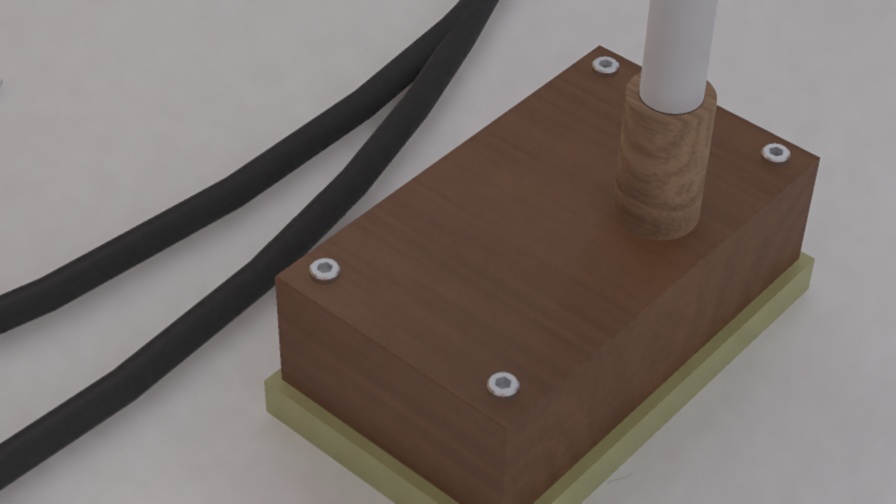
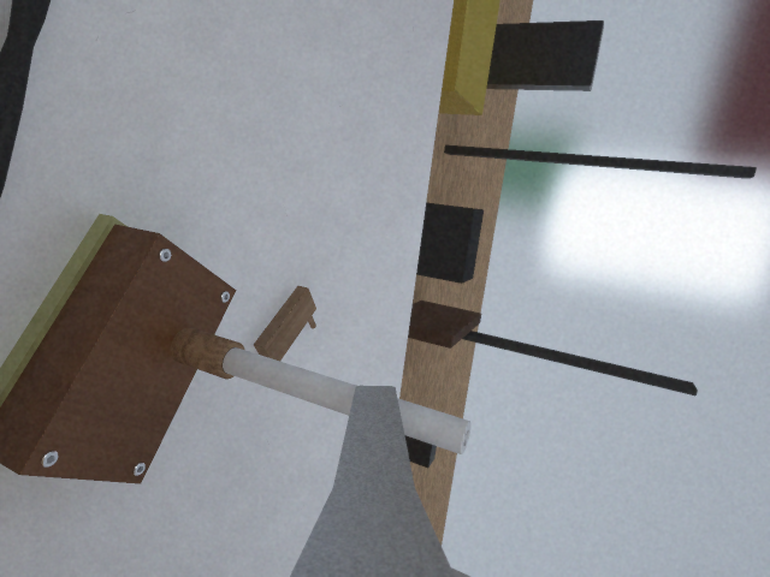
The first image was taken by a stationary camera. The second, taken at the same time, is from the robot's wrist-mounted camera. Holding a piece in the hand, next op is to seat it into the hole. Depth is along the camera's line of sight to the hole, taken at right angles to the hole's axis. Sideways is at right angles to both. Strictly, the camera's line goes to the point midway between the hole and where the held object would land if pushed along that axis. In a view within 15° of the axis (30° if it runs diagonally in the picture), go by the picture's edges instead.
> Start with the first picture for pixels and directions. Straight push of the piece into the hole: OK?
Yes. It's lined up and straight, so push it straight in.
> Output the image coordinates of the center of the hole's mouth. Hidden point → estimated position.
(671, 94)
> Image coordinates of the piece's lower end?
(671, 93)
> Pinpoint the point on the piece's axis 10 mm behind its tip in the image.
(678, 40)
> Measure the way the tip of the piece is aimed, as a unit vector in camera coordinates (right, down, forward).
[-0.02, 0.73, 0.68]
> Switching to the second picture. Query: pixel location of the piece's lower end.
(232, 360)
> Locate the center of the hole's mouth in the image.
(232, 360)
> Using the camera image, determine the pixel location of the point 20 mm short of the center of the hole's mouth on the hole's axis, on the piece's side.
(275, 374)
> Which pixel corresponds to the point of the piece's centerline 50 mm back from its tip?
(350, 399)
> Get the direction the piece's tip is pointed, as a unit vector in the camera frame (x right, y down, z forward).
[-0.90, -0.19, 0.39]
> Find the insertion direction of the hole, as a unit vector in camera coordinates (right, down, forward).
[-0.90, -0.19, 0.39]
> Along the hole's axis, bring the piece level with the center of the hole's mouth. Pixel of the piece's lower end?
(232, 360)
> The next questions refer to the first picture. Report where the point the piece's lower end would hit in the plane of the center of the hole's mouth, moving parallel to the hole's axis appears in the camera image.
(671, 94)
